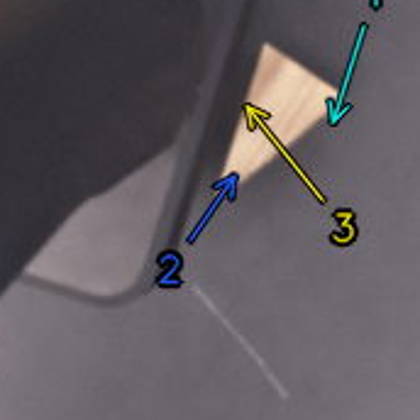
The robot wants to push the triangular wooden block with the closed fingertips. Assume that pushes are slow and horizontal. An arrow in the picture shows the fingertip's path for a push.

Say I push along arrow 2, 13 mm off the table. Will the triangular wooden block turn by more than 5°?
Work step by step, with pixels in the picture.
The push goes from [190, 241] to [234, 176].
In the picture, it goes mostly up.
The center of mass is at [276, 115].
The push's line passes through the center of mass.
Pushing up, through the center of mass, slides it with almost no turn.
Answer: No.
